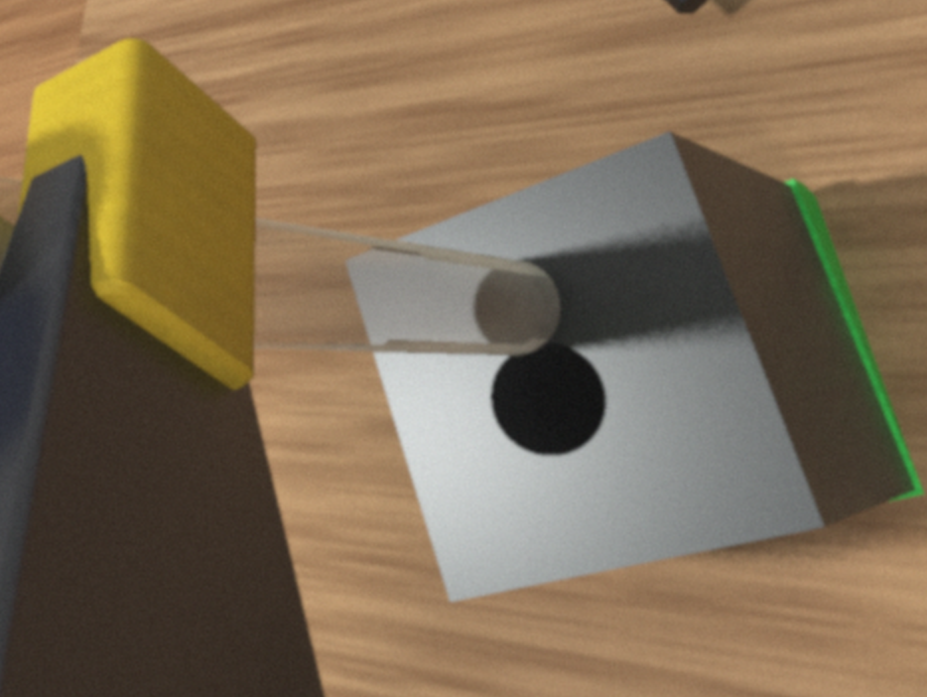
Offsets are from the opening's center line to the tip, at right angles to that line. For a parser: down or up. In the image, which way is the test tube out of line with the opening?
up

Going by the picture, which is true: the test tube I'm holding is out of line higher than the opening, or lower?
higher

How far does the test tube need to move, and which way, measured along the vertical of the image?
9.8 mm toward the bottom

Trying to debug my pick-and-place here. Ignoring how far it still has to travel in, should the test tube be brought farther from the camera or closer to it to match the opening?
Closer
